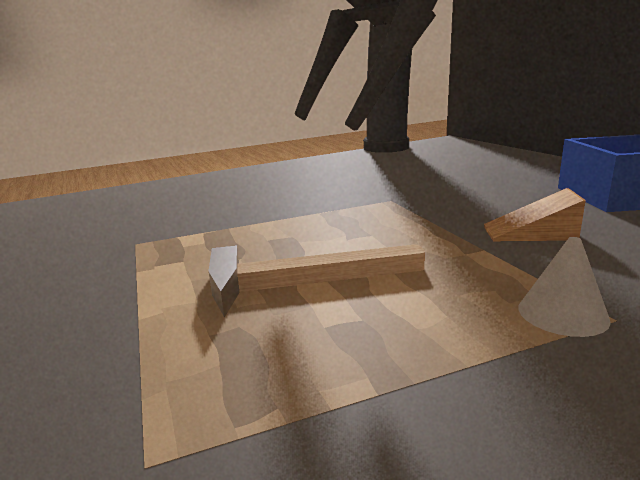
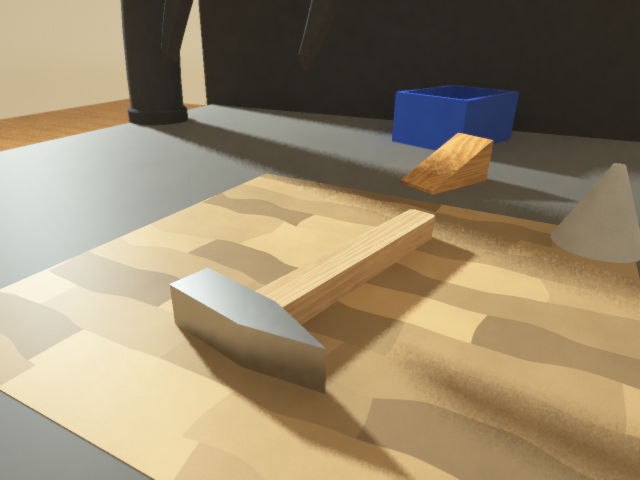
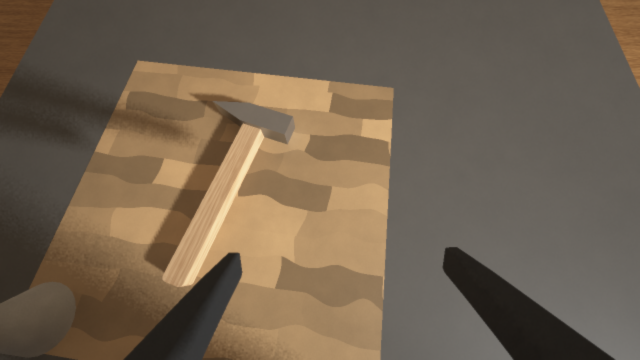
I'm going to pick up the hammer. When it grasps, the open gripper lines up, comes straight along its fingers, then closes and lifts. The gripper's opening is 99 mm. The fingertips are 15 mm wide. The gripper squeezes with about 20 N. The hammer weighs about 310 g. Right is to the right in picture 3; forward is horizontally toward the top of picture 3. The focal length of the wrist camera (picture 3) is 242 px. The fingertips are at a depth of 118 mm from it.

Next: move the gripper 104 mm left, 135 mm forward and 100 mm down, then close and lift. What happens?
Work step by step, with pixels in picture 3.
Open fingertips: [186, 127] and [280, 125]
Their height above the table: 15 mm
Way in: a finger hits the hammer at [280, 132].
Answer: A finger hits the hammer on the way in.
